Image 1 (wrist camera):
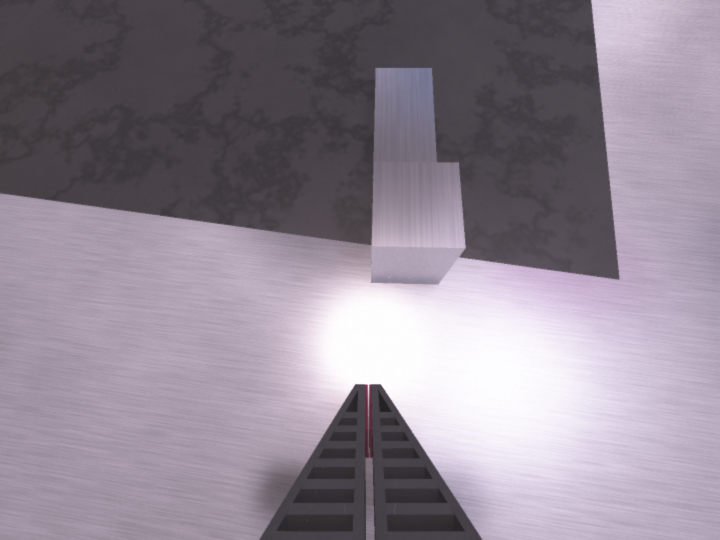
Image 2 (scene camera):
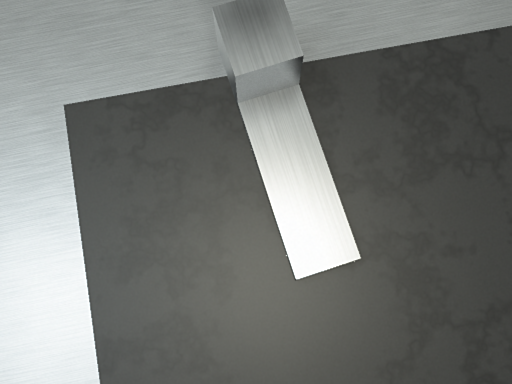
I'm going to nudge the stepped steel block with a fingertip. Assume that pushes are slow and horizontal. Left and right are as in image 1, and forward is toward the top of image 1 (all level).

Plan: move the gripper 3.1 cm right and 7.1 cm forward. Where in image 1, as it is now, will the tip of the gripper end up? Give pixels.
[433, 233]

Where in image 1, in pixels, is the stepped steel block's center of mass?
[407, 191]

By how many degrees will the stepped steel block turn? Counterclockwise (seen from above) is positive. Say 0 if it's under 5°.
12

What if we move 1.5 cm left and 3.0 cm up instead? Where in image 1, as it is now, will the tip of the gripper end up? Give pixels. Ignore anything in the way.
[318, 401]

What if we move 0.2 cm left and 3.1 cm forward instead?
[363, 319]

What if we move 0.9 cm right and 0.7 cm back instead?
[392, 416]
